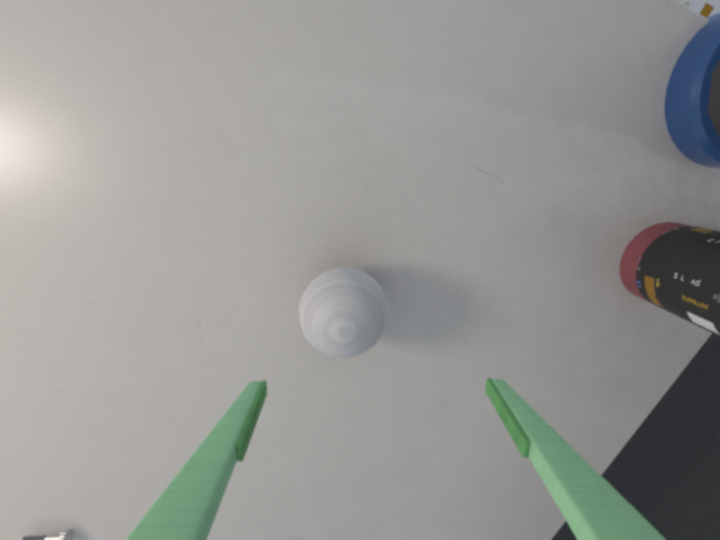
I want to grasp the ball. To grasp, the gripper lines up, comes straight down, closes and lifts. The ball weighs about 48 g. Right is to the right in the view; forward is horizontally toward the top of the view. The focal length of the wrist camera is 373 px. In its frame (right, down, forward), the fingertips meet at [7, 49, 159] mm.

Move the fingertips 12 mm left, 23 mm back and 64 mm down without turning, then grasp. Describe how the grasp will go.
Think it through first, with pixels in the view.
Open fingertips: [272, 358] and [425, 356]
Their height above the table: 33 mm
Way in: clear.
The fingers overlap it by 6 mm from their tips.
They only catch its edge, so the first finger pushes it aside.
Answer: A finger catches its edge, and pushes it aside.
